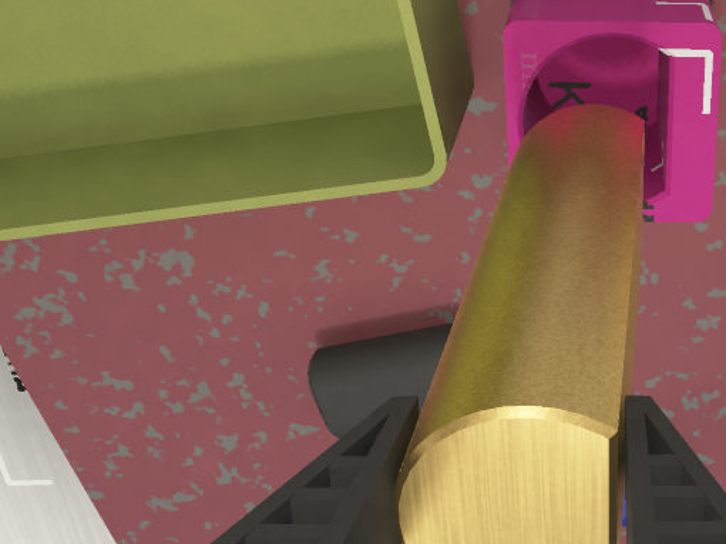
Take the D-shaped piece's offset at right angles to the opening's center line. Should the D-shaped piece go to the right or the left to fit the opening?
It should go to the right.
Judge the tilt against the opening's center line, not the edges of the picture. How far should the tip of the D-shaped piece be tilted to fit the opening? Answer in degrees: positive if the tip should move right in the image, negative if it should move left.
-4°
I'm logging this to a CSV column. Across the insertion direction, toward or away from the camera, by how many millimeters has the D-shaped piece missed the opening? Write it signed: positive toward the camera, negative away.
-4.9
